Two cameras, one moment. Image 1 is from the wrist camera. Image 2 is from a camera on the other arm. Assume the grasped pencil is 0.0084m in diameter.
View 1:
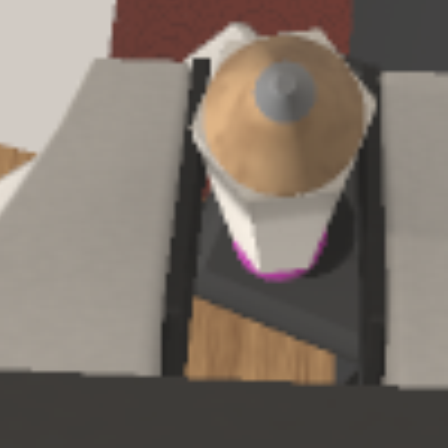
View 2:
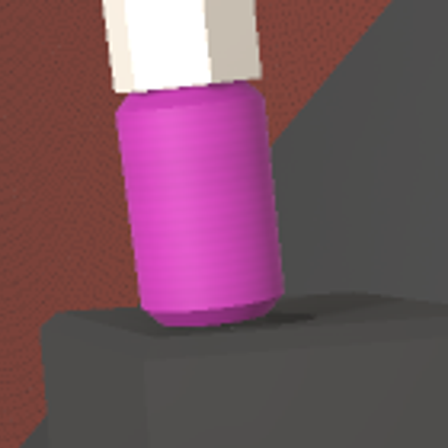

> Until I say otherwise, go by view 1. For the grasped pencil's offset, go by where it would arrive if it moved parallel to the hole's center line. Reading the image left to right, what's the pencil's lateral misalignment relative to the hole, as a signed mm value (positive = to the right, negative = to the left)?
-2.6 mm
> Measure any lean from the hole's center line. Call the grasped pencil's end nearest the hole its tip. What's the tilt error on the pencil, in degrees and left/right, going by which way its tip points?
4.9° right
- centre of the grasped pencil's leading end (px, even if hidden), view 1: [278, 236]
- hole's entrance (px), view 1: [306, 227]
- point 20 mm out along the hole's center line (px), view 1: [329, 215]
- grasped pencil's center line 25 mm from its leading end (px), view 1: [279, 222]
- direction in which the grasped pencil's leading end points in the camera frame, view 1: [-0.01, 0.09, 1.00]
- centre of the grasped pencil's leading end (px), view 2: [214, 316]
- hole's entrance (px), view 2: [238, 319]
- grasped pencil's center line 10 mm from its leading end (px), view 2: [193, 136]
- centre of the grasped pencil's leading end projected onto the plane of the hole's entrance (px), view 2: [215, 324]
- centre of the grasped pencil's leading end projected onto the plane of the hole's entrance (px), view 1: [278, 236]
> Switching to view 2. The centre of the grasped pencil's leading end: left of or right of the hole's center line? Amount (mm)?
1.4 mm left
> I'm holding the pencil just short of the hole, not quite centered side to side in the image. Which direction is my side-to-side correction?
Rightward.
